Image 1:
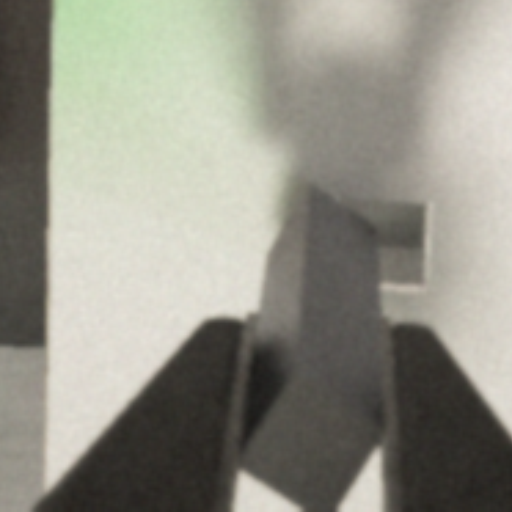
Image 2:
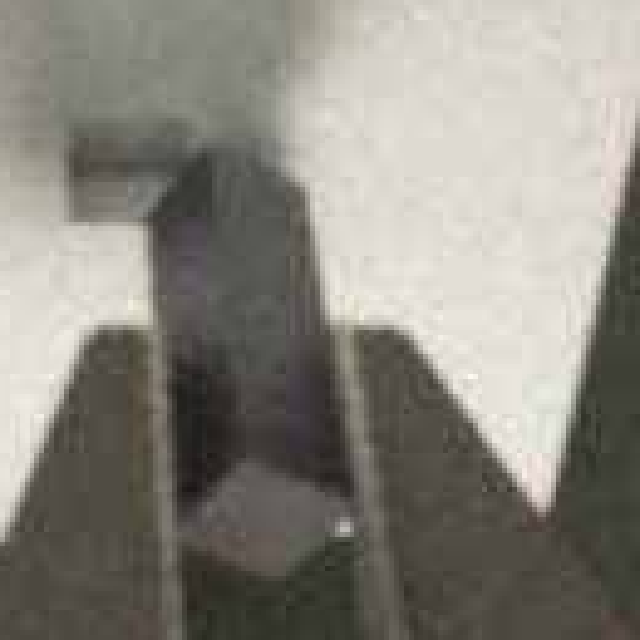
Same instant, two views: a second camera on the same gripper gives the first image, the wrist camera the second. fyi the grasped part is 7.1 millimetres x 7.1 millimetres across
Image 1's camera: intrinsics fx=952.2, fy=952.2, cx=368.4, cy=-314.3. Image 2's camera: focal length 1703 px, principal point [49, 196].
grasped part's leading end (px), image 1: [322, 239]
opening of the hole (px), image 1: [381, 244]
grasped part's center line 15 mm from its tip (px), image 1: [316, 354]
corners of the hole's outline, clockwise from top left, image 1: [339, 199], [429, 203], [424, 288], [335, 284]
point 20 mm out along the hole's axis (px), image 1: [383, 437]
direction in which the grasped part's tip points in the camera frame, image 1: [-0.02, 0.02, 1.00]
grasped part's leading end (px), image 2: [224, 201]
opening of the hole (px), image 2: [134, 174]
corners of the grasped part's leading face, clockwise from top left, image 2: [208, 139], [307, 185], [240, 259], [143, 217]
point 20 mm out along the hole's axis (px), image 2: [160, 398]
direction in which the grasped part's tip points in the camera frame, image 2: [0.00, -0.67, 0.74]
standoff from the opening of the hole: 1 mm
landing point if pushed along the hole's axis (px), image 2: [222, 188]
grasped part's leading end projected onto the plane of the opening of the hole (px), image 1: [323, 229]
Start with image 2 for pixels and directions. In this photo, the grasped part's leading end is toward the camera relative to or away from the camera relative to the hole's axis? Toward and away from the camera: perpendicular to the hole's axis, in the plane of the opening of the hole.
away
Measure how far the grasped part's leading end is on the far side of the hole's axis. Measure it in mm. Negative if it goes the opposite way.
2
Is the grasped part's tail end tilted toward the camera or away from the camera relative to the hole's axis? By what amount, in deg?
6° away
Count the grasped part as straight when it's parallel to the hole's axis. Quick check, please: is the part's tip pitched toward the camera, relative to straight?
Yes
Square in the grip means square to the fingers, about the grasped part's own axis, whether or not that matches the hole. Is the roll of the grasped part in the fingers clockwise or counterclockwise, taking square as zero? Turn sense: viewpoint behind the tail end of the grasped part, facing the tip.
clockwise
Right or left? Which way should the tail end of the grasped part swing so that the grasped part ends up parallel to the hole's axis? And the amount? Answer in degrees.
2° right
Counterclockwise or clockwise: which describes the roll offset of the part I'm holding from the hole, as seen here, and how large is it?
Clockwise, 30°.
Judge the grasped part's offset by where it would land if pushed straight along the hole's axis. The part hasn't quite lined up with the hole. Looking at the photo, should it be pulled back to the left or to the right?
It should be pulled back to the left.
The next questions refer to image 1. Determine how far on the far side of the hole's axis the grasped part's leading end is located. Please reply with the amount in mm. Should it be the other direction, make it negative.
-1
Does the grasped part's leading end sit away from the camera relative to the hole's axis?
no
